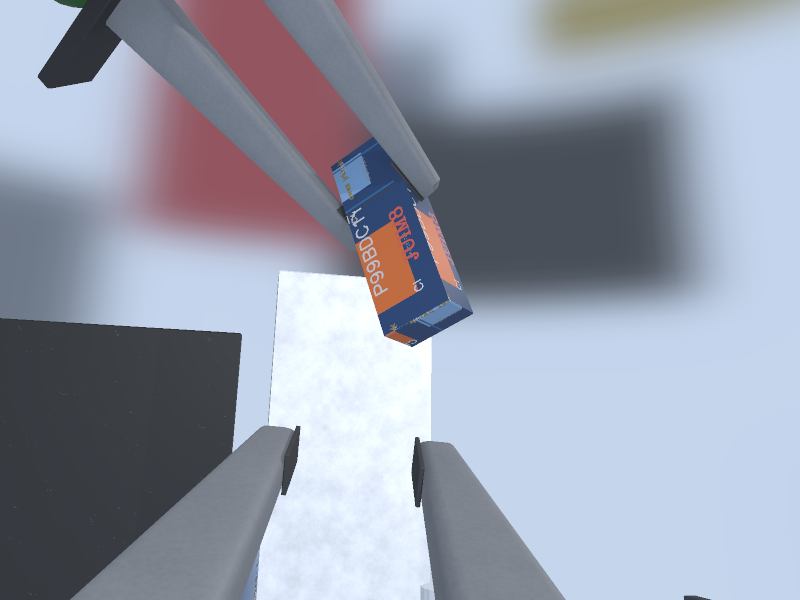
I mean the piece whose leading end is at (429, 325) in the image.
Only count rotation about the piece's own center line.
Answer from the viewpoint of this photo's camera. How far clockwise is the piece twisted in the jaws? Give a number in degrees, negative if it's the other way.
9
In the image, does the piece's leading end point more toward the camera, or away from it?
toward
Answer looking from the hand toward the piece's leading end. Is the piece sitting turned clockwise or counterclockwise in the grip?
counterclockwise
